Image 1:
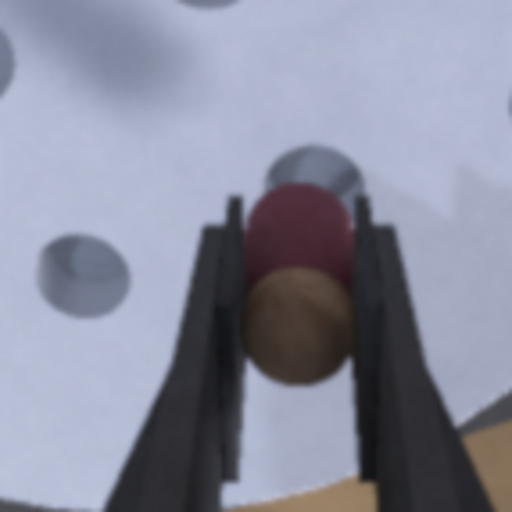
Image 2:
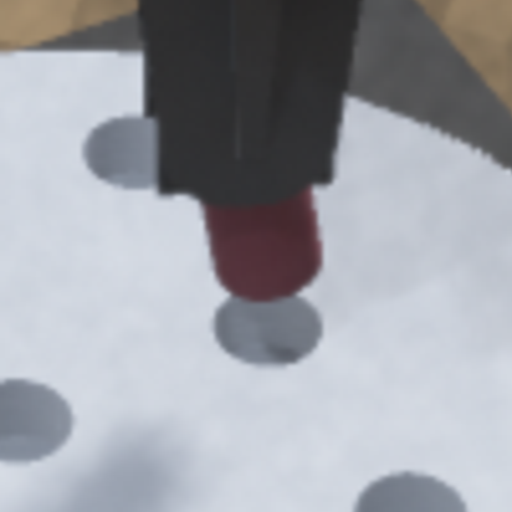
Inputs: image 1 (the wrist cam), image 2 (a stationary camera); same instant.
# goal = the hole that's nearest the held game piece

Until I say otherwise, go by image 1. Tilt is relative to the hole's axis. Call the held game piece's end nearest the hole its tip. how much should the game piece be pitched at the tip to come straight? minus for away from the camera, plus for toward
+10°

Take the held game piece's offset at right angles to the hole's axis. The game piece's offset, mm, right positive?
-1.9 mm
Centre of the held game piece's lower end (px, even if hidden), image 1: (298, 233)
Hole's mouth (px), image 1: (313, 192)
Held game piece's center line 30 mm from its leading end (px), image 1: (298, 321)
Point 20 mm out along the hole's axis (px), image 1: (313, 263)
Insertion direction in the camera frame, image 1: [0.01, -0.50, 0.87]
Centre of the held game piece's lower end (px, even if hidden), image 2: (268, 264)
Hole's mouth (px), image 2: (267, 326)
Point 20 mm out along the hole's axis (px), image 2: (274, 213)
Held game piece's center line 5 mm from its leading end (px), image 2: (263, 235)
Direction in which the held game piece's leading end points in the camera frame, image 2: [0.10, 0.63, 0.77]
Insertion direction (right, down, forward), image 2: [-0.07, 0.64, 0.77]
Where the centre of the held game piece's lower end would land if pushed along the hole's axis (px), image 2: (264, 337)
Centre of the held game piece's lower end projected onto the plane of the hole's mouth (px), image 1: (300, 187)
